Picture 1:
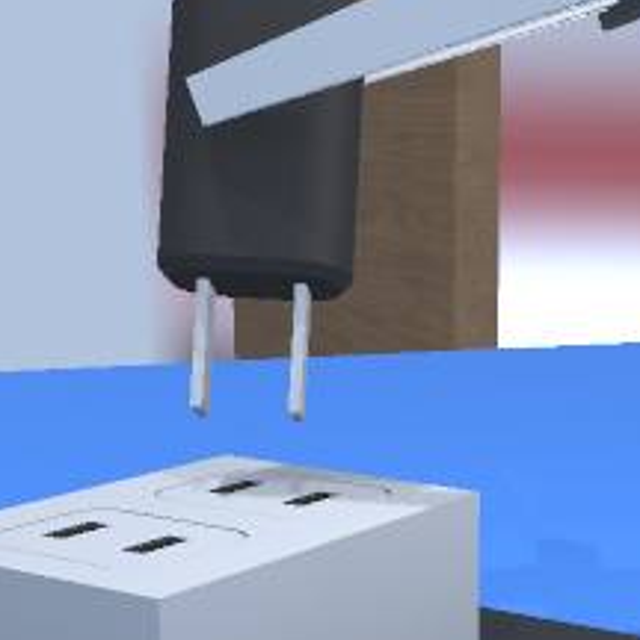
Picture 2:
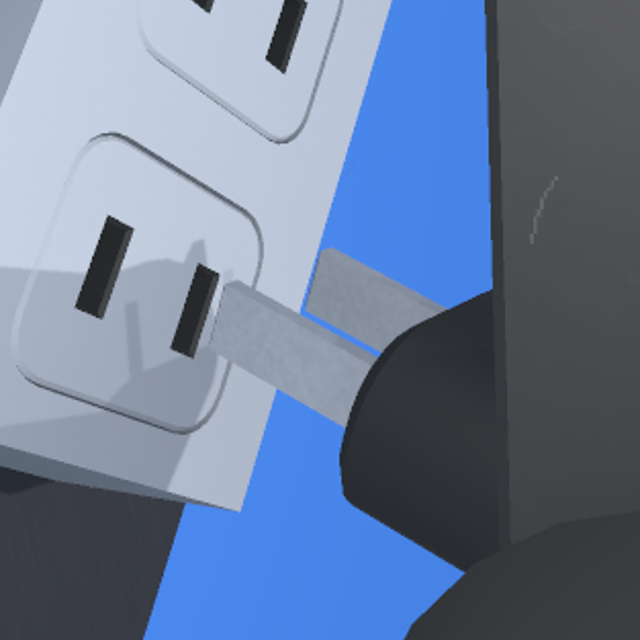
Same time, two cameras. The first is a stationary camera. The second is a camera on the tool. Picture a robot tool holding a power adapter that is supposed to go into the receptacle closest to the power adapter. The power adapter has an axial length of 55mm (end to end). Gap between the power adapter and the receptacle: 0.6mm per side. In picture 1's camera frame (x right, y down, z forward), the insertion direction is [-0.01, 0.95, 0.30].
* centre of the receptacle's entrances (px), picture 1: (272,492)
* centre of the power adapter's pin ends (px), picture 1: (247,415)
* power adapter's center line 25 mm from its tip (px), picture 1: (258,228)
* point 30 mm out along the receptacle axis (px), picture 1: (266,263)
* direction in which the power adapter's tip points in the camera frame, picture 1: [-0.05, 1.00, -0.05]
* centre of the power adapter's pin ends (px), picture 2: (269,294)
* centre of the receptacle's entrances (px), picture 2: (152,290)
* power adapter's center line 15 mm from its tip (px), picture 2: (405,368)
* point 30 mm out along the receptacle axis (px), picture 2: (446,321)
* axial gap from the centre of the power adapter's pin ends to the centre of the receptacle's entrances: 10.3 mm
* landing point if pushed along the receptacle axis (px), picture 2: (176,284)
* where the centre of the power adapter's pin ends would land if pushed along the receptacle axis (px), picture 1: (250,492)
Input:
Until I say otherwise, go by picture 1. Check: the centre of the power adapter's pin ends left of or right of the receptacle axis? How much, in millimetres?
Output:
3.0 mm left
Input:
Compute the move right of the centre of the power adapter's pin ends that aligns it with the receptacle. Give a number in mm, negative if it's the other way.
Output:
3.0
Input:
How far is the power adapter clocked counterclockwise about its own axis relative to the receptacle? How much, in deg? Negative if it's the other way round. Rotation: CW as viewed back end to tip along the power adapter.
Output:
33
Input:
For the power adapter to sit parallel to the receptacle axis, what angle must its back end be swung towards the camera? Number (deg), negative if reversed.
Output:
20
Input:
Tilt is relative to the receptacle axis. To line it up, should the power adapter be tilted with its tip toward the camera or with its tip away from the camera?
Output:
Tilt it 20° with its tip away from the camera.
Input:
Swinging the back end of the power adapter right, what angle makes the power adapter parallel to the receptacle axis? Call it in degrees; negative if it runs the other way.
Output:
-5
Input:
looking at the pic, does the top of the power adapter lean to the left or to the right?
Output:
right
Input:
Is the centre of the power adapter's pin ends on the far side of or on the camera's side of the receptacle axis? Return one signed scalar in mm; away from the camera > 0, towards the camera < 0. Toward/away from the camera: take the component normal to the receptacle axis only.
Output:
0.6
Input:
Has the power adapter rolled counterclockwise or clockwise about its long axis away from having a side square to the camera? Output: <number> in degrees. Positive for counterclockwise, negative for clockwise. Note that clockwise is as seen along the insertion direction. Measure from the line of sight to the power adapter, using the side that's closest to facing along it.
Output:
-7
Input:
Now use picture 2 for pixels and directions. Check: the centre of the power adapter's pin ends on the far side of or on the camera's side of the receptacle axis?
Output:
far side
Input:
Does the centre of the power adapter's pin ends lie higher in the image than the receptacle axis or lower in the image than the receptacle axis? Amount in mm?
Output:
0.8 mm higher
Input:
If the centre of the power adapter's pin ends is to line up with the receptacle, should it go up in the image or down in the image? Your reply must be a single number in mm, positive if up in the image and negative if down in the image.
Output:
-0.8
